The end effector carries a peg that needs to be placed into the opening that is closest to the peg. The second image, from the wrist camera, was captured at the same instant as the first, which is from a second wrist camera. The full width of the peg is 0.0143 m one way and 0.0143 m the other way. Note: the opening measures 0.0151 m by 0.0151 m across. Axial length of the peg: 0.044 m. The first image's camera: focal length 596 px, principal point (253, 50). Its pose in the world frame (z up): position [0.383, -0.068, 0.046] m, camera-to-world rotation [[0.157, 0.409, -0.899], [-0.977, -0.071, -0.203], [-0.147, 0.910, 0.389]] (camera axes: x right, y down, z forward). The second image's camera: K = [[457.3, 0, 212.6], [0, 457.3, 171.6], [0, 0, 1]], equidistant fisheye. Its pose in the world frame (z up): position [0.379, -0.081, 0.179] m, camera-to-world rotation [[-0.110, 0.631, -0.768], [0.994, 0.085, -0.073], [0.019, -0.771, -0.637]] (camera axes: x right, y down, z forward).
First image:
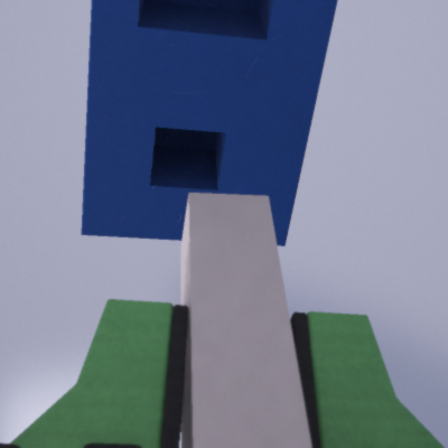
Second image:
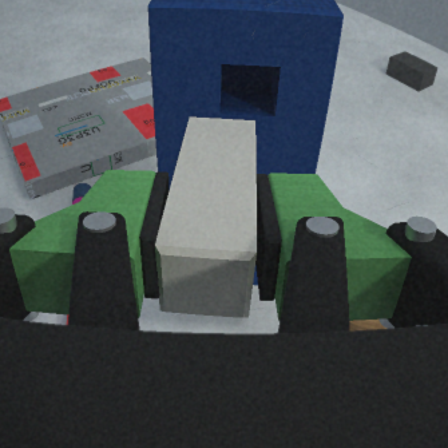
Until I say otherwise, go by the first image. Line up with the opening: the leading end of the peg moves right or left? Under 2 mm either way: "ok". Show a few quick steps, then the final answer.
Tip at (223, 218), opening at (187, 159)
Gap along the axis ≈ 21.6 mm
Pushed straight in, it lands at (219, 153)
Its miss has a component of 31.8 px right
Scale that way ≈ 4.61 px/mm
Offset = 31.8 / 4.61 = 6.9 mm
Final answer: Left
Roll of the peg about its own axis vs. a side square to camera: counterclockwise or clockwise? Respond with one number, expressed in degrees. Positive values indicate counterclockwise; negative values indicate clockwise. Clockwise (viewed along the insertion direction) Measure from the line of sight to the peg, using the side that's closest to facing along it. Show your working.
Across its tip, its midline runs from (189, 217) to (256, 219)
Square to the camera, that would run from (189, 222) to (256, 215)
So it's rolled about 11° clockwise
Final answer: -11
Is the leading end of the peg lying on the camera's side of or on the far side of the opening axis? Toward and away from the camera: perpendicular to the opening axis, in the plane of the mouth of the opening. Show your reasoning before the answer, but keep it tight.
The first image: tip at (223, 218), opening at (187, 159)
The second image: tip at (221, 145), opening at (249, 91)
Let g be the gap along the axis, d the offset away from the first image's camera, and s the offset to the right in the first image
s ≈ 6.9 mm
In the first image it looks 10.8 mm out along the axis: 0.56 g + 0.83 d - 0.04 s = 10.8
In the second image it looks 11.9 mm out along the axis: 0.49 g - 0.87 d + 0.02 s = 11.9
Solving: g = 21.7 mm, d = -1.3 mm
Final answer: Camera's side
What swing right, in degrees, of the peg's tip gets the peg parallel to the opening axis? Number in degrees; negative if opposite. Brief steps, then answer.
Tip at (223, 218)
30 mm back along its center line: (236, 378)
If it were straight, that would be at (232, 361)
The difference has a component of 4.1 px right
At about 7.11 px/mm, that's 4.1 / 7.11 = 0.6 mm
Its back end leans asin(0.6 / 30) = 1° that way, so its tip points left
Final answer: 1
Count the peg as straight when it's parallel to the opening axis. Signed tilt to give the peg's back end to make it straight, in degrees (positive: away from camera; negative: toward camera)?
-7°
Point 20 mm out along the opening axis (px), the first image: (186, 220)
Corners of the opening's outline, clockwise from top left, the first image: (155, 127), (226, 132), (217, 190), (149, 185)
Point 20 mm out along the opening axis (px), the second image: (251, 134)
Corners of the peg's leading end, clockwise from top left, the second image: (194, 119), (250, 122), (247, 170), (193, 167)
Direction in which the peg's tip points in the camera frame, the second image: [0.07, -0.53, 0.84]
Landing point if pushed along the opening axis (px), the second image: (223, 97)
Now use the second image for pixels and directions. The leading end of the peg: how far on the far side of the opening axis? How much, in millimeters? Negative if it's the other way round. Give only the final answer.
1.9
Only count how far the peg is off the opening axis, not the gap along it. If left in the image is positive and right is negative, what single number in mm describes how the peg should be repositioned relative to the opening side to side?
-6.8 mm
